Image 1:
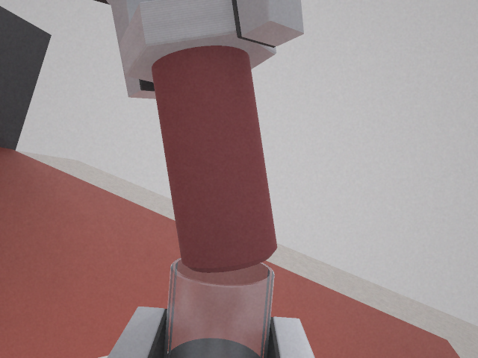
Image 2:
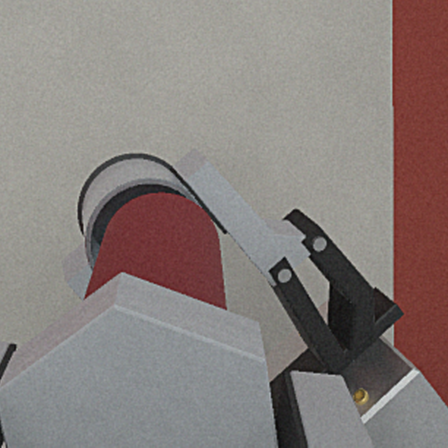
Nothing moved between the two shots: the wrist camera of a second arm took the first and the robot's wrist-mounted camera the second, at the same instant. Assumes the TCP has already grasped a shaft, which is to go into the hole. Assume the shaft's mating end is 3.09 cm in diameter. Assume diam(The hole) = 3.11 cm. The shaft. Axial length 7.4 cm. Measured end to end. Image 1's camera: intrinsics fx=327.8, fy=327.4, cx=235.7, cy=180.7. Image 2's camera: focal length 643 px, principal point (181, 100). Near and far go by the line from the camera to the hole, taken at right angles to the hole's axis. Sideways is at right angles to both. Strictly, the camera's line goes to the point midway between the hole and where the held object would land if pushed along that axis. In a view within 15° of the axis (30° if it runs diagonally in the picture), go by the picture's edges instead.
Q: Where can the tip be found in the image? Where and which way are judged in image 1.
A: (230, 258)
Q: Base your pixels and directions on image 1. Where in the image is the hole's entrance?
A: (222, 267)
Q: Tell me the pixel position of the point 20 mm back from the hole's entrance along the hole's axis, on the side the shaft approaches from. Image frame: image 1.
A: (227, 207)
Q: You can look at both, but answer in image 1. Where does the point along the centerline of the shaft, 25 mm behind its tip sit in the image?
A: (218, 182)
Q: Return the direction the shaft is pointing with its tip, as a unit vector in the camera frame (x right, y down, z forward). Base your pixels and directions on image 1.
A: [0.15, 0.99, 0.03]
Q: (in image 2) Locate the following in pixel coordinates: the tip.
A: (161, 245)
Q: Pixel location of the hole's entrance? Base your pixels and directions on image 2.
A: (148, 240)
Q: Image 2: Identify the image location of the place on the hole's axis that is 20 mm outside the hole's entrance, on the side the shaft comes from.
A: (158, 263)
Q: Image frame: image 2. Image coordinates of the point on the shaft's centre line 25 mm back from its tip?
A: (157, 291)
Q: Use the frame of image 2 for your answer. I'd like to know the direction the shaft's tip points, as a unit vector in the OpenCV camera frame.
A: [0.01, -0.21, 0.98]
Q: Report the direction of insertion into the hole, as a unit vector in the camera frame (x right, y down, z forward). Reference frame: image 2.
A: [-0.17, -0.07, 0.98]
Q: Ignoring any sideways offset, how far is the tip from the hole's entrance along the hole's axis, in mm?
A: 3.8 mm
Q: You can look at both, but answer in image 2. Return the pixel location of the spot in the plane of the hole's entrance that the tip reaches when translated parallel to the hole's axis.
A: (159, 241)
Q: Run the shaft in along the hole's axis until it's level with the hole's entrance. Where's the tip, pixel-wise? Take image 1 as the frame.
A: (229, 269)
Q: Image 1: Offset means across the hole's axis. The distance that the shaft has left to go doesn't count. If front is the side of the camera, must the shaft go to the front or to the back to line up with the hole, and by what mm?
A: To the back, 2.3 mm.
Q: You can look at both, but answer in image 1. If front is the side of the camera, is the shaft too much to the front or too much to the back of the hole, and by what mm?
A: Too much to the front, 2.3 mm.
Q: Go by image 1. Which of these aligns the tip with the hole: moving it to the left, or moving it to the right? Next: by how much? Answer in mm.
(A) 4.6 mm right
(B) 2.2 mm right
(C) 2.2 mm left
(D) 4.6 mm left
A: C
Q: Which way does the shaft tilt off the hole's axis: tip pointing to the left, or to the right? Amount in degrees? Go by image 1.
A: 13° right
